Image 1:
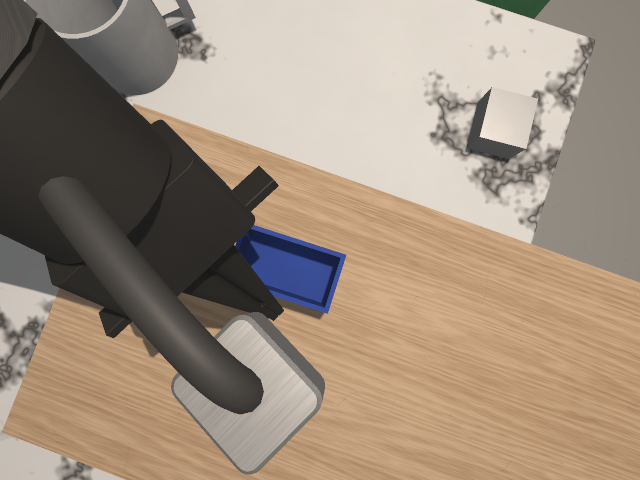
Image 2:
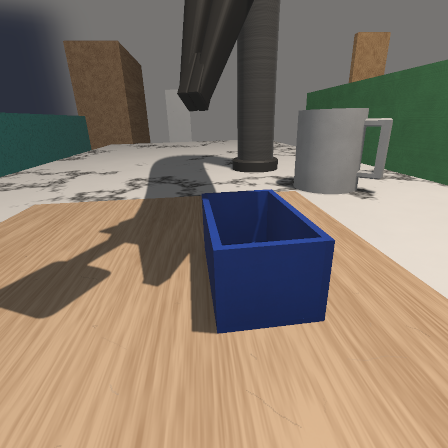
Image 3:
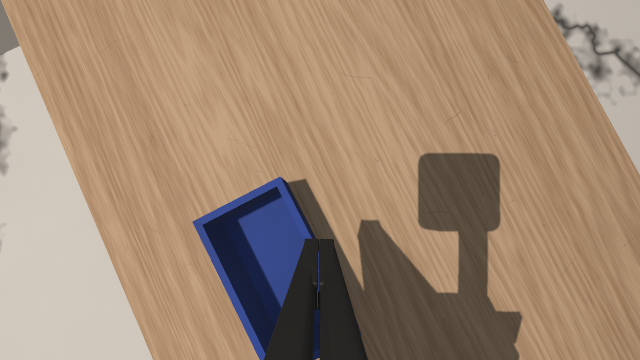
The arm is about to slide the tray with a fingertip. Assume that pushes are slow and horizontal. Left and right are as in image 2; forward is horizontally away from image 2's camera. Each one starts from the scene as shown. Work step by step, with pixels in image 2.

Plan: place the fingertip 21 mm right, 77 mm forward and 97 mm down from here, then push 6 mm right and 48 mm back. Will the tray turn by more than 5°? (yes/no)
Center of mass: (250, 250)
Path: (234, 230) to (246, 256)
Looking along the push, its line passes 1 mm left of the center of mass.
That leaves almost no lever to turn it.
Answer: no

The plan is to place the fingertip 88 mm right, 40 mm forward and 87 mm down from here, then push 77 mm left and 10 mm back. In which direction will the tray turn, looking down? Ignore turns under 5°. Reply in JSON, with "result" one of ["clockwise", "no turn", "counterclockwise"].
Center of mass: (250, 250)
Path: (329, 234) to (221, 243)
Looking along the push, its line passes 21 mm right of the center of mass.
Pushing on the right turns it counterclockwise.
Answer: {"result": "counterclockwise"}

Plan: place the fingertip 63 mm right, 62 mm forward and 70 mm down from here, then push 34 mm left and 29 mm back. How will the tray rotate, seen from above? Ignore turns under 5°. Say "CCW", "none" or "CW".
Center of mass: (250, 250)
Path: (289, 204) to (248, 218)
Looking along the push, its line passes 16 mm right of the center of mass.
Pushing on the right turns it counterclockwise.
Answer: CCW
